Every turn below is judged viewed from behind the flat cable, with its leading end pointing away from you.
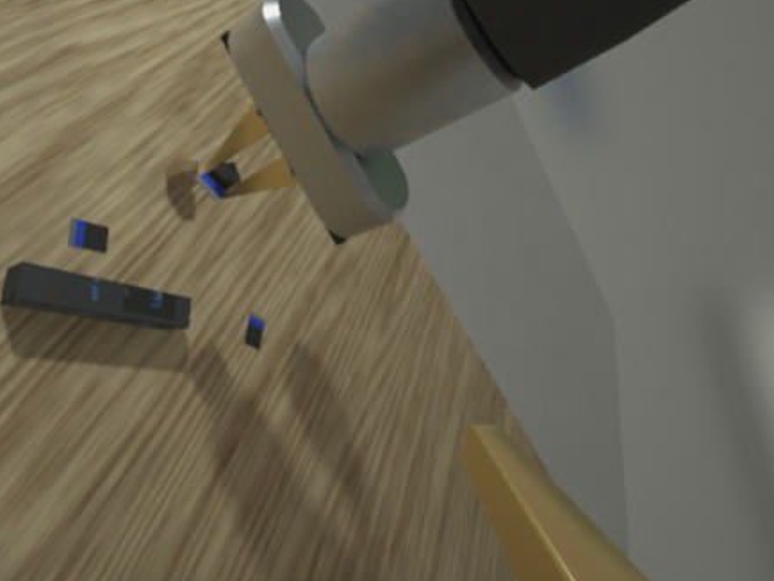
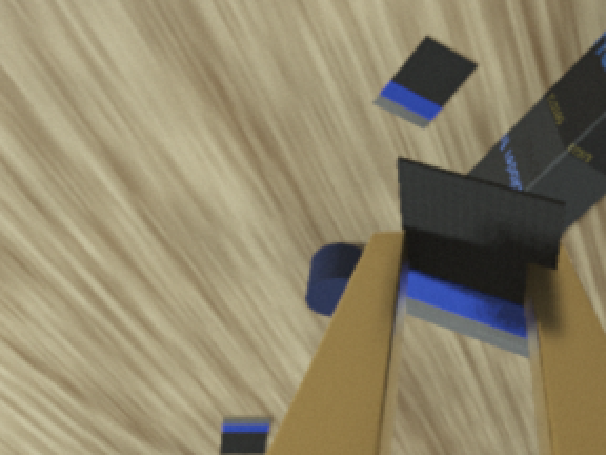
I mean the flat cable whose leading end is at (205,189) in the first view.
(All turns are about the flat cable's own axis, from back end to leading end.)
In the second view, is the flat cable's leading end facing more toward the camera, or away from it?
away
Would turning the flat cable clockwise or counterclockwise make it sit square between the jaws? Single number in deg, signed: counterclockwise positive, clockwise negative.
19.5
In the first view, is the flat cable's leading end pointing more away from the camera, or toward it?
toward
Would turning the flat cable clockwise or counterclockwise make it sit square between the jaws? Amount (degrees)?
counterclockwise, 19.5°
